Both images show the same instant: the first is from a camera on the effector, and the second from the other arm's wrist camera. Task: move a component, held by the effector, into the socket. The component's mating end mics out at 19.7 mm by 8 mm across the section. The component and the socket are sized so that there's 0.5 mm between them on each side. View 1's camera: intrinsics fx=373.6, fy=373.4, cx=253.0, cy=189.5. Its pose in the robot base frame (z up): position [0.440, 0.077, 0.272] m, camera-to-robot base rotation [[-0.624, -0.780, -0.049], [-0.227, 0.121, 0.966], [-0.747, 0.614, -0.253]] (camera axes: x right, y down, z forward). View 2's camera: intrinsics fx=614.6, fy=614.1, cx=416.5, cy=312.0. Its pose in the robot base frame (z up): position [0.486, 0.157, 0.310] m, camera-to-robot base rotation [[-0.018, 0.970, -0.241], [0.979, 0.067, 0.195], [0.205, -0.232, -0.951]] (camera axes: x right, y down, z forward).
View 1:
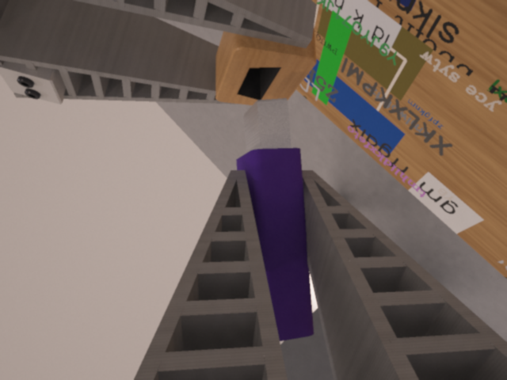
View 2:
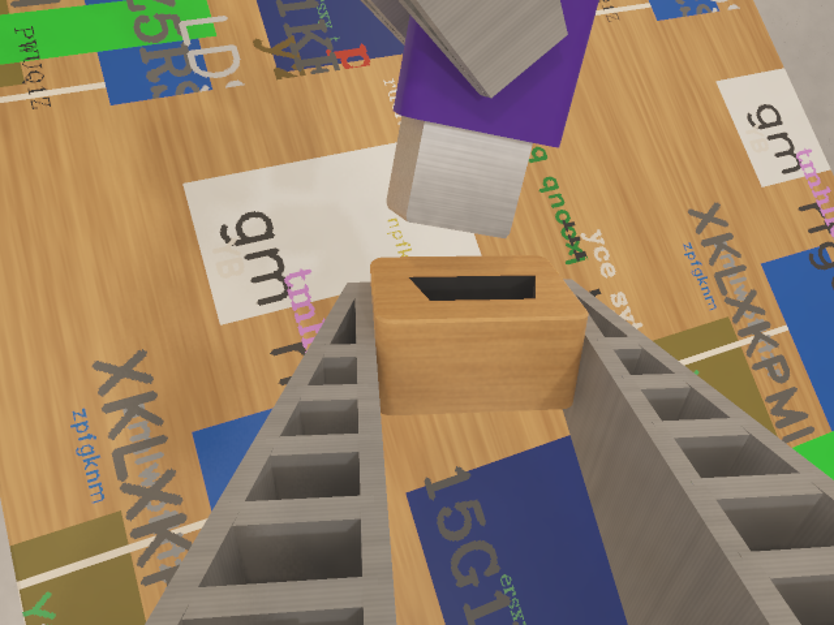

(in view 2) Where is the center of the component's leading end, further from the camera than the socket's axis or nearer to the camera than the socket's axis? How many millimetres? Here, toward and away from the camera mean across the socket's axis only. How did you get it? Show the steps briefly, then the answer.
View 2: leading end at [452, 224], socket at [477, 287]
View 1: leading end at [262, 107], socket at [256, 83]
Let g be the gap along the axis, d the offset away from view 2's camera, and s the offset to the right in view 2
s ≈ -4.4 mm
In view 2 it looks 9.0 mm out along the axis: 0.91 g + 0.41 d + 0.01 s = 9.0
In view 1 it looks 1.7 mm across the axis (right is positive): 0.88 d - 0.47 s = 1.7
Solving: g = 10.1 mm, d = -0.4 mm
Final answer: nearer, 0.4 mm

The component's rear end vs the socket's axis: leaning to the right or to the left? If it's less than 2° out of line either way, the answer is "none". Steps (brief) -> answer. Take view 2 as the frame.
Leading end at [452, 224]
10 mm back along its center line: [467, 156]
If it were straight, that would be at [456, 156]
The difference has a component of 11.1 px to the right
At about 7.07 px/mm, that's 11.1 / 7.07 = 1.6 mm
Its rear end leans asin(1.6 / 10) = 9° that way, so its leading end points to the left
Final answer: right

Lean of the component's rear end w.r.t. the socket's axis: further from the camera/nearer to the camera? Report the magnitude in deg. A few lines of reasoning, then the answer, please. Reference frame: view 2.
If it were straight, the component would be seen about 71° from end-on
It's seen about 79° from end-on
Its rear end leans 79 - 71 = 8° further from the camera, so its leading end points nearer to the camera
Final answer: further, 8°

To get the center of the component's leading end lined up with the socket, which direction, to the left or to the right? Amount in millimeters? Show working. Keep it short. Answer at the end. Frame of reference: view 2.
Leading end at [452, 224], socket at [477, 287]
Gap along the axis ≈ 10.2 mm
Pushed straight in, it lands at [448, 286]
Its miss has a component of 28.6 px to the left
Scale that way ≈ 6.44 px/mm
Offset = 28.6 / 6.44 = 4.4 mm
Final answer: right, 4.4 mm

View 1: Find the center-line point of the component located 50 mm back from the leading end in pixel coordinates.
[274, 279]

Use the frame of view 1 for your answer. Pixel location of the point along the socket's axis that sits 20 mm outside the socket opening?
[258, 144]

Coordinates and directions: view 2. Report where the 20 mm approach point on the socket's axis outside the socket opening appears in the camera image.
[487, 158]

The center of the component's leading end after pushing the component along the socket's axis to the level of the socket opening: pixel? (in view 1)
[262, 76]
